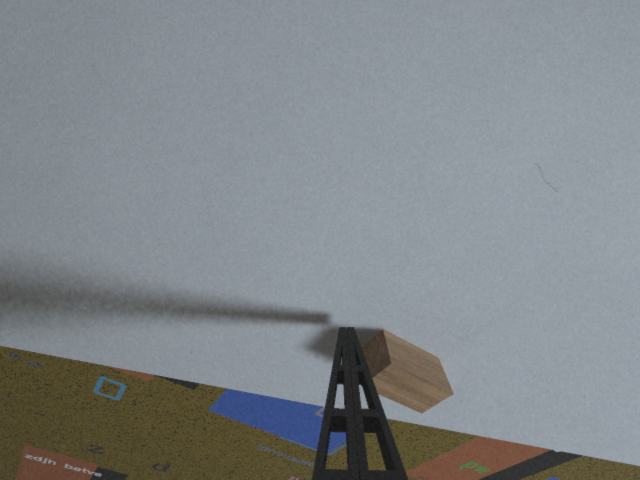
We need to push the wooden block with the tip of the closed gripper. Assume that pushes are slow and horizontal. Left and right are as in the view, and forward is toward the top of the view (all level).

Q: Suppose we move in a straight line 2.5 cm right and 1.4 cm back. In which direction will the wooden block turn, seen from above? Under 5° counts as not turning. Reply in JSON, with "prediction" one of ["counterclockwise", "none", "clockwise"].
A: {"prediction": "clockwise"}

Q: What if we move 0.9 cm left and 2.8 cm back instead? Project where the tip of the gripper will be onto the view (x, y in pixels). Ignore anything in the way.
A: [328, 364]

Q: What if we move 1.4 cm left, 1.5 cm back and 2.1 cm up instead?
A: [320, 385]
